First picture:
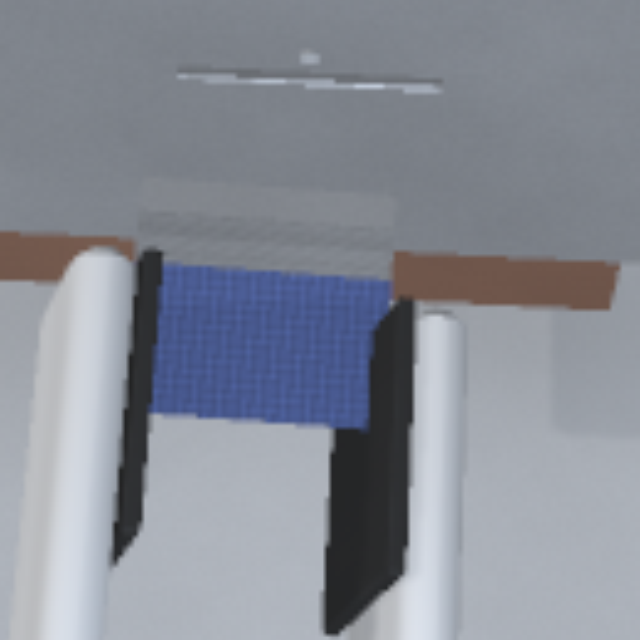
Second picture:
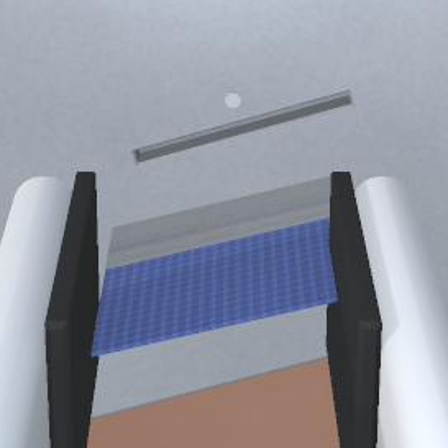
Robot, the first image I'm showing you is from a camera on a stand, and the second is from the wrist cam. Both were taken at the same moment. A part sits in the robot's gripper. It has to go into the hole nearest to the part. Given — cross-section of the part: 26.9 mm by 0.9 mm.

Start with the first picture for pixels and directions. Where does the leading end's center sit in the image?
[269, 188]
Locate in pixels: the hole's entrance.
[309, 78]
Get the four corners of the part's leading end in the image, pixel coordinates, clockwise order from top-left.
[145, 177], [393, 196], [392, 200], [145, 181]
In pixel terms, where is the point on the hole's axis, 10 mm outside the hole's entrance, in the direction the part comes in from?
[304, 156]
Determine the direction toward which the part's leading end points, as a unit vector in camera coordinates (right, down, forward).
[0.06, -0.92, 0.39]
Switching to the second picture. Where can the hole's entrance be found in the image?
[242, 128]
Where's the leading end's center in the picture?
[223, 204]
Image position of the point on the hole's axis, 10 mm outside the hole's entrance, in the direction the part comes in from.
[241, 155]
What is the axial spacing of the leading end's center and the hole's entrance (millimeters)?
10.9 mm
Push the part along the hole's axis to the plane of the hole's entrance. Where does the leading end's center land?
[225, 172]
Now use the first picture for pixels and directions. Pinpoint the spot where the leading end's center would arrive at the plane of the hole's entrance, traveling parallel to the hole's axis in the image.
[275, 105]
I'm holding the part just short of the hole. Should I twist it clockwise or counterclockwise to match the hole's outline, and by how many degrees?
Counterclockwise, 2 degrees.
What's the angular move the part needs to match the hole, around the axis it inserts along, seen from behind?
2 degrees counterclockwise
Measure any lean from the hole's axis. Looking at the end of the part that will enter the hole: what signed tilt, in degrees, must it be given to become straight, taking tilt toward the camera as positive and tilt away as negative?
-4°
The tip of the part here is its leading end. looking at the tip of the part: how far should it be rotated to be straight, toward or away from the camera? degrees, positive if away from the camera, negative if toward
+4°
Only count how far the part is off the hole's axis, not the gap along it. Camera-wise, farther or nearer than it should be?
Farther
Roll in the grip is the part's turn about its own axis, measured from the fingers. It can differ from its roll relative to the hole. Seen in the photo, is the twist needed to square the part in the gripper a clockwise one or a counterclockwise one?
It's a clockwise twist.
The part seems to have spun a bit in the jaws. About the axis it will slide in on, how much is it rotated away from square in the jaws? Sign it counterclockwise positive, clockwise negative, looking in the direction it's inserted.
15°
